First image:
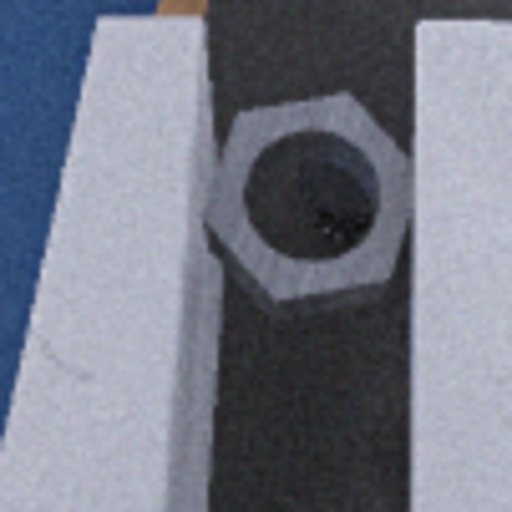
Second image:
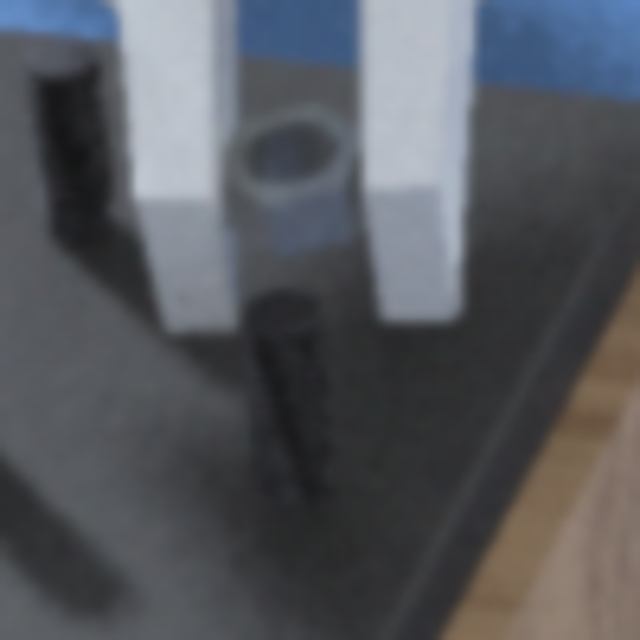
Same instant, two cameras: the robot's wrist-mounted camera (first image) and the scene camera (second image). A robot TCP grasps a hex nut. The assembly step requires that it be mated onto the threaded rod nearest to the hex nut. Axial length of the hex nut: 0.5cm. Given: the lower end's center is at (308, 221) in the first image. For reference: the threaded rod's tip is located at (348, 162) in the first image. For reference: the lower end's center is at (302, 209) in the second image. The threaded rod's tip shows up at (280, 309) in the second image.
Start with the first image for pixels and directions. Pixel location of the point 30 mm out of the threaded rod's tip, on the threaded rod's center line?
(332, 62)

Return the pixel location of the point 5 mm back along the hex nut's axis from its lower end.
(312, 196)

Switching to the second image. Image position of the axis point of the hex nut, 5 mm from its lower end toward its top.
(291, 154)

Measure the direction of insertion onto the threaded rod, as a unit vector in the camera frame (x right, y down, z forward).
[0.08, 0.80, 0.59]

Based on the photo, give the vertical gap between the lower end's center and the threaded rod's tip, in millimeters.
5.8 mm

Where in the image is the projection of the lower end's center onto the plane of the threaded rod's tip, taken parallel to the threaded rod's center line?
(308, 278)

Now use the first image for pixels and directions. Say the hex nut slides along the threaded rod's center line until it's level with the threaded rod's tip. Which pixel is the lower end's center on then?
(312, 233)

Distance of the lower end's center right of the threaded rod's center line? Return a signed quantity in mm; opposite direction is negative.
-1.9

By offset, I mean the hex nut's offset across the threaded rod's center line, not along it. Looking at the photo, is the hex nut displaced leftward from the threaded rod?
Yes

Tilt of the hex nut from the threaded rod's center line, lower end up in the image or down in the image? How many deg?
down, 8 degrees

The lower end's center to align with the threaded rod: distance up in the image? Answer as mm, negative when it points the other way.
+3.8

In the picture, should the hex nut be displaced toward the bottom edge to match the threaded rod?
No
